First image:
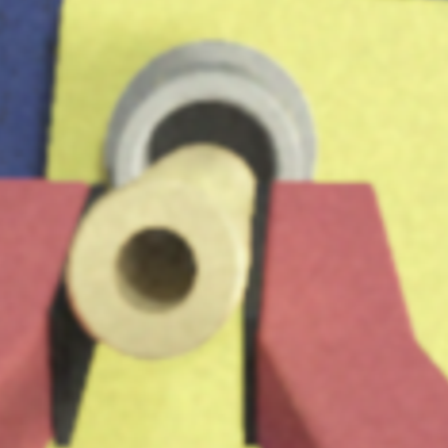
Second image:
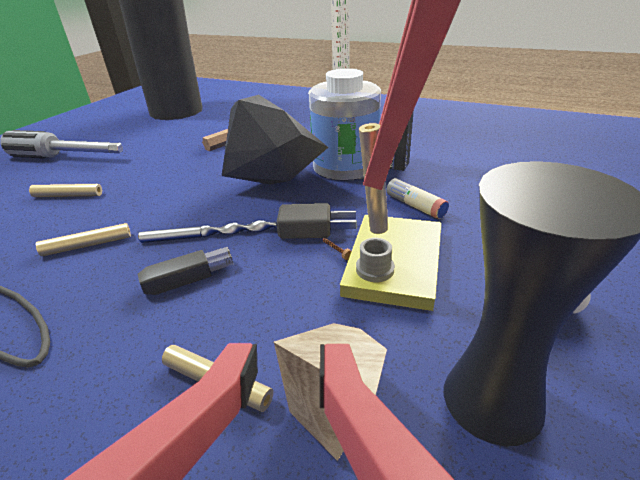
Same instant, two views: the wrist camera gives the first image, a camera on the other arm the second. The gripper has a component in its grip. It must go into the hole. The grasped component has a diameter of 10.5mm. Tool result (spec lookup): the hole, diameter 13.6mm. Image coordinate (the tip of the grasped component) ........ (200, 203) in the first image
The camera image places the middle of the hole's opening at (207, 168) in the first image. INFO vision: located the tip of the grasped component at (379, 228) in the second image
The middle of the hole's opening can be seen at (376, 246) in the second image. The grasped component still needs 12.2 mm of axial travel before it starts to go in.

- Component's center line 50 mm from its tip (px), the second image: (371, 142)
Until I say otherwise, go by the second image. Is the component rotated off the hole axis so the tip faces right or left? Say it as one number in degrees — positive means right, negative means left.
6
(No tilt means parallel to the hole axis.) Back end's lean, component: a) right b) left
b
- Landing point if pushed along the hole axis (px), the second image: (378, 246)
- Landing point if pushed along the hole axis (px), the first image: (205, 181)
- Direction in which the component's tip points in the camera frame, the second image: [0.15, 0.81, 0.57]
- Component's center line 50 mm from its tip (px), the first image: (164, 256)
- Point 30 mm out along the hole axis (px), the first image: (193, 227)
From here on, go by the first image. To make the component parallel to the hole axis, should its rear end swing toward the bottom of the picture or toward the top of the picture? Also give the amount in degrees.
Down, 6°
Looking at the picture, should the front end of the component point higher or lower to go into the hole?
higher
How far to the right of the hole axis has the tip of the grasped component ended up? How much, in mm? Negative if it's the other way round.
-0.1
